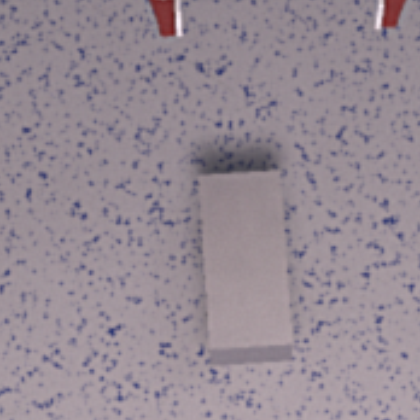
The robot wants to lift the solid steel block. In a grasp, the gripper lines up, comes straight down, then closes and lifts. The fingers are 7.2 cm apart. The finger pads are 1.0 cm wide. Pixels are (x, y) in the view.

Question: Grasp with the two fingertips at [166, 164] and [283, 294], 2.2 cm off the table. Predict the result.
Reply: A finger hits the solid steel block on the way in.
